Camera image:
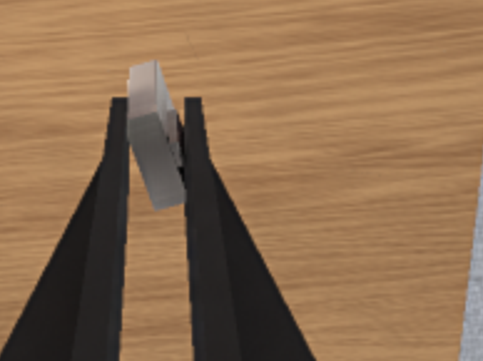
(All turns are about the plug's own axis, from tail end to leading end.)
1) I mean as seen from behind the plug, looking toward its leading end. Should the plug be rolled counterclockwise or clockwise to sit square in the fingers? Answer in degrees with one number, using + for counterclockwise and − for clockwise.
-17.8
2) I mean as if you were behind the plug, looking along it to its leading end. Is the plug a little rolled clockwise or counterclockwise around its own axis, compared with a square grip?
Counterclockwise
